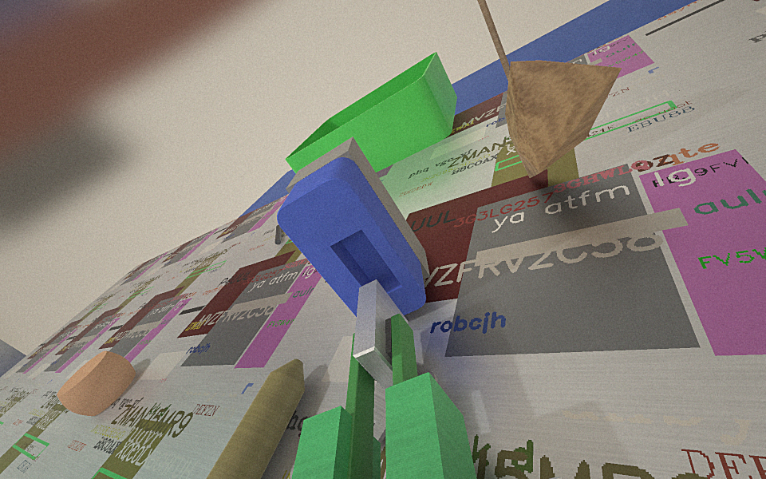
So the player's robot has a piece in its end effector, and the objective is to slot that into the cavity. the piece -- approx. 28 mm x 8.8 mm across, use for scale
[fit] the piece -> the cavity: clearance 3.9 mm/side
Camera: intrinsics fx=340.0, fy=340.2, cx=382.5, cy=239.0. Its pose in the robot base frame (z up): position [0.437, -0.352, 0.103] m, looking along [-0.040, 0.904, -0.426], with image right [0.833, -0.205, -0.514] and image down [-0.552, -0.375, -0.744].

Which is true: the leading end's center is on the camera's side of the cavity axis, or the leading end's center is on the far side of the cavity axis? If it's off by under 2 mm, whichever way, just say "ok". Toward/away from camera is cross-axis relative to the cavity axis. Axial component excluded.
far side
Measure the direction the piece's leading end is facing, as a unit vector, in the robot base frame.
[0.24, 0.97, 0.01]
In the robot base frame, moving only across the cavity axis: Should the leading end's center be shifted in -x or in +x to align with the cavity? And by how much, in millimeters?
-x, 0.1 mm
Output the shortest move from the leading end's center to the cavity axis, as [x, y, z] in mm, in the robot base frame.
[-0.1, 0.0, 15.0]
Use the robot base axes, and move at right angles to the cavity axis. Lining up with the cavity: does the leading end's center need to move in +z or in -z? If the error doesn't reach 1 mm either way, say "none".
+z
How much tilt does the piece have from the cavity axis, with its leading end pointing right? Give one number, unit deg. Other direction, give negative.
0
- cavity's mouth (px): x=367, y=267
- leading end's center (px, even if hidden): x=384, y=303
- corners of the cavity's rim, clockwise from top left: x=329, y=246, x=361, y=229, x=402, y=286, x=372, y=300
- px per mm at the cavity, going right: 2.2
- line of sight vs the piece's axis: 41 degrees
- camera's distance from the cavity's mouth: 15.6 cm
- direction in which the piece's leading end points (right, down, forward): [0.00, -0.50, 0.86]
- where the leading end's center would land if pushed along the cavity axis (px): x=384, y=289
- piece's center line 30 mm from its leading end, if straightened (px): x=384, y=357
